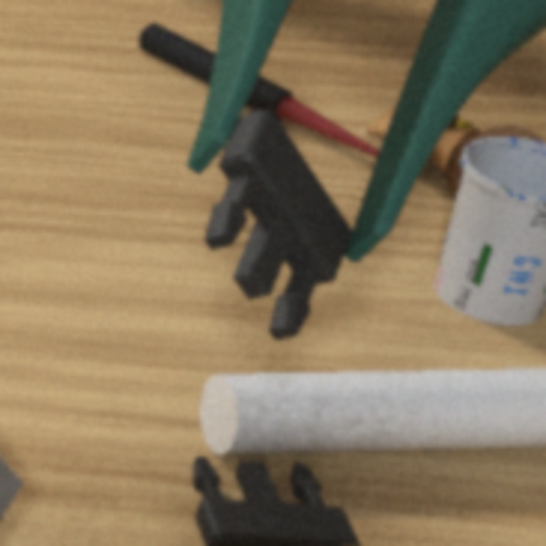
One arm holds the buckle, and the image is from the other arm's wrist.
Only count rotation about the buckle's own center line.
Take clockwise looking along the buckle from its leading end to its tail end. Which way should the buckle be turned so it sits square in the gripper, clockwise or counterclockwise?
Counterclockwise

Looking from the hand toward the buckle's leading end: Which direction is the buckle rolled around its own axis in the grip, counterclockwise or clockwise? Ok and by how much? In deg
Counterclockwise, 30°

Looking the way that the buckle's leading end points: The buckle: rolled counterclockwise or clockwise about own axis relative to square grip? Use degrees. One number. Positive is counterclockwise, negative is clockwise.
+30

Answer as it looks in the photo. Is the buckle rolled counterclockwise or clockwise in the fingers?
Clockwise
